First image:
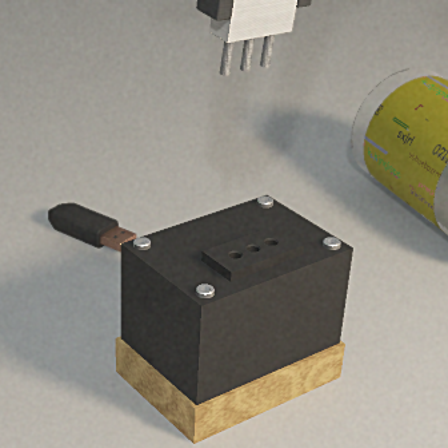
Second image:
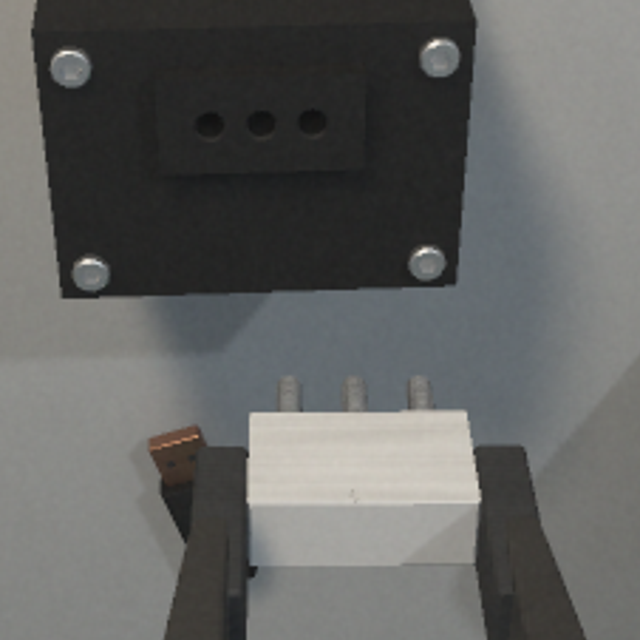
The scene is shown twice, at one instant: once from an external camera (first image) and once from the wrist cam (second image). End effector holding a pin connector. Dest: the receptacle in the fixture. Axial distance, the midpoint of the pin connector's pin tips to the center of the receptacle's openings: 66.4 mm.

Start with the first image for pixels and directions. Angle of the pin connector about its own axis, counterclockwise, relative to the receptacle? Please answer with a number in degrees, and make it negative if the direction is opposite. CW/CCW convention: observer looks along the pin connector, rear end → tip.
0
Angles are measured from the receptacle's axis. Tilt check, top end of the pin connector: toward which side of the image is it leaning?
Right
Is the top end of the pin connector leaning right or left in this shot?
Right.
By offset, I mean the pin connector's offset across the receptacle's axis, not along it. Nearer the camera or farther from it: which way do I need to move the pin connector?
Farther from it.
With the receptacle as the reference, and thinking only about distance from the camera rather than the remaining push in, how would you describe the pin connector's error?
Closer to the camera than the target
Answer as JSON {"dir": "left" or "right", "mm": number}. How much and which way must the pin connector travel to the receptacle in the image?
{"dir": "right", "mm": 7}
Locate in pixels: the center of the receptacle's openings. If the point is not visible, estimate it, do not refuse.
(253, 248)
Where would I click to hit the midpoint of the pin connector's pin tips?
(244, 69)
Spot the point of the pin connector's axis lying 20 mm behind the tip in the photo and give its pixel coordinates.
(254, 6)
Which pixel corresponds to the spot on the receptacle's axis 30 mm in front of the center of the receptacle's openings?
(259, 170)
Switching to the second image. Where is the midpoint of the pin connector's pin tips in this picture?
(353, 386)
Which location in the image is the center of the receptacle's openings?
(261, 125)
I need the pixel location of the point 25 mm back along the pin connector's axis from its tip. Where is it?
(361, 510)
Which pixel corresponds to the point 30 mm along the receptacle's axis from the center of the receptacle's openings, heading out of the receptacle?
(270, 227)
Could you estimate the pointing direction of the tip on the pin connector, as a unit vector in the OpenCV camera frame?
[0.00, -0.58, 0.81]
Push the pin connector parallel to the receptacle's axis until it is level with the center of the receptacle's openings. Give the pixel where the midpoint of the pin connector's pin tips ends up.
(317, 129)
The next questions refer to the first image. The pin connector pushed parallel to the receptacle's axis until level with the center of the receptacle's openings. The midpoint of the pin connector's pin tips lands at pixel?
(232, 254)
